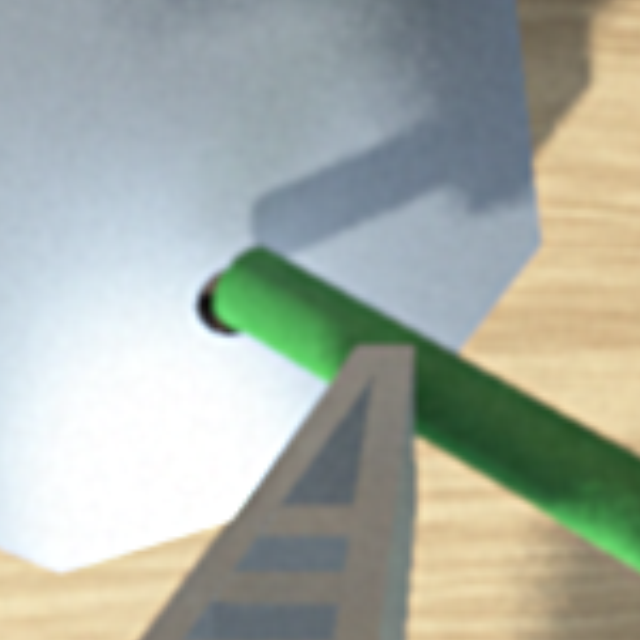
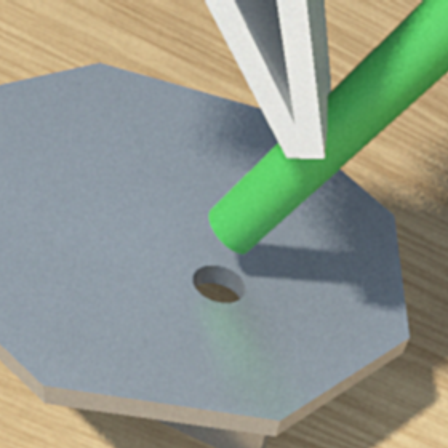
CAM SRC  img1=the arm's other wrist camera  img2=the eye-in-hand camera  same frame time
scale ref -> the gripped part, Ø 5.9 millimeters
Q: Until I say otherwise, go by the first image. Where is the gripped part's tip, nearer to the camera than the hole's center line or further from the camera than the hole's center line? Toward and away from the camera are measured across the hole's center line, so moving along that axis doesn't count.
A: nearer
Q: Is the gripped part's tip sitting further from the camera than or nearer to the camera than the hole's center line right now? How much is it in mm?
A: 4.1 mm nearer
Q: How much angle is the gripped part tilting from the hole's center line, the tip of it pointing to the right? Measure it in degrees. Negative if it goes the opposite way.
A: -29
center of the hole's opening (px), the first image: (236, 300)
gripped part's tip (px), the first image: (247, 285)
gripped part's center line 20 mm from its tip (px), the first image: (451, 402)
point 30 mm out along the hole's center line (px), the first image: (333, 580)
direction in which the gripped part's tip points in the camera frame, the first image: [-0.76, -0.25, 0.61]
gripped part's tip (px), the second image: (229, 230)
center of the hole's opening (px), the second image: (219, 284)
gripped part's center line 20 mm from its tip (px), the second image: (351, 116)
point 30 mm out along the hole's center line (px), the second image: (263, 14)
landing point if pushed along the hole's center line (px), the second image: (224, 260)
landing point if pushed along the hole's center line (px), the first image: (235, 251)
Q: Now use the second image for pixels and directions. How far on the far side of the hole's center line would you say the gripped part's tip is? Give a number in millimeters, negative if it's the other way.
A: 4.2
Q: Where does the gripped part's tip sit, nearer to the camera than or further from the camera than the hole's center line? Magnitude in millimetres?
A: 4.2 mm further
